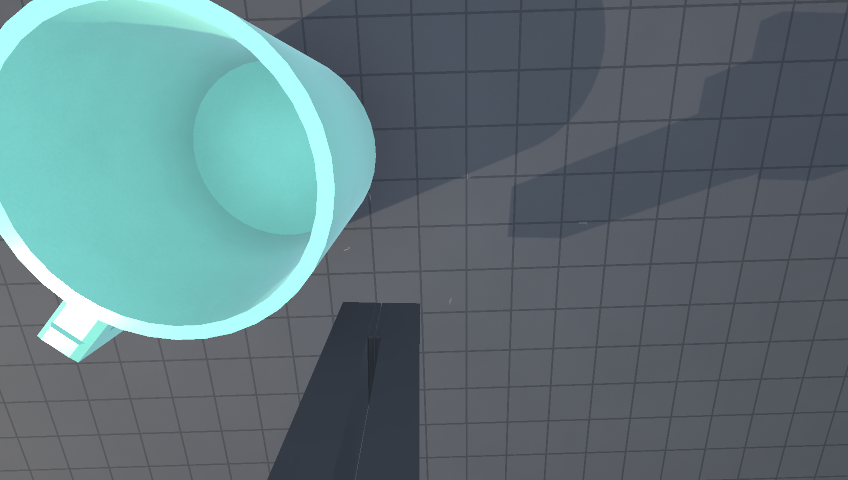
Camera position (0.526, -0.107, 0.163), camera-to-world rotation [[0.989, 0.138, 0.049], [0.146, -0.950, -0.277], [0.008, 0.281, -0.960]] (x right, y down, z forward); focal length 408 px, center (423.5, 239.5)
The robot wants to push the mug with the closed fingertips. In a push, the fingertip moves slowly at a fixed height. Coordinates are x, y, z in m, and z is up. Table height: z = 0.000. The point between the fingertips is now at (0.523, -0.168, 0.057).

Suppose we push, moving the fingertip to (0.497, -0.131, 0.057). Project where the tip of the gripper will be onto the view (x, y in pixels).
(299, 198)

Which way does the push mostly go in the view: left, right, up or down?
up

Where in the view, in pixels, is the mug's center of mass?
(235, 174)

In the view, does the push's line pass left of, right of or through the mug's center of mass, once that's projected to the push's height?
Right of it

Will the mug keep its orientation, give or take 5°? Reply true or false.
false

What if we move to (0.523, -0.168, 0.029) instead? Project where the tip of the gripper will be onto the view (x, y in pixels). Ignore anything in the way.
(388, 293)

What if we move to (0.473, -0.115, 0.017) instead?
(264, 119)
